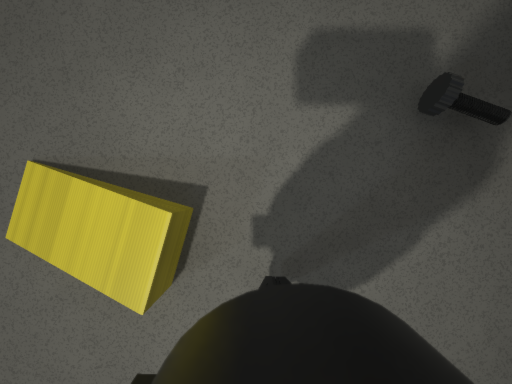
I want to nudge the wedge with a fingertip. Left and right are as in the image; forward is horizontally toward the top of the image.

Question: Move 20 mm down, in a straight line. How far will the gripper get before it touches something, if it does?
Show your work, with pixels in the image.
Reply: Path of the gripper's tip: (275, 284) to (273, 272)
Height above the table: 8 mm to -13 mm
After 9 mm, a finger hits the table at (273, 272).
Answer: About 9 mm
